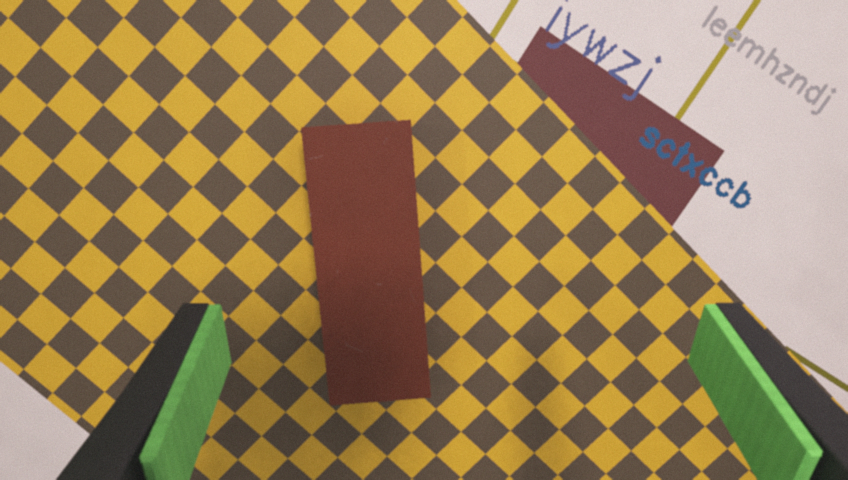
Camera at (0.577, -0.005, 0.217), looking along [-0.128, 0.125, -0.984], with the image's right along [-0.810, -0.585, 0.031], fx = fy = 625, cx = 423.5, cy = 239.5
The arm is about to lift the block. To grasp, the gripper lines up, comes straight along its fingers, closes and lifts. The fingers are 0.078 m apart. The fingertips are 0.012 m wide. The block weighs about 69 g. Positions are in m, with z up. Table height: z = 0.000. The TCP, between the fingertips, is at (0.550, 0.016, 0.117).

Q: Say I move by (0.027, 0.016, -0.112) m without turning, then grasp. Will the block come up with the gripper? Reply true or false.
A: true
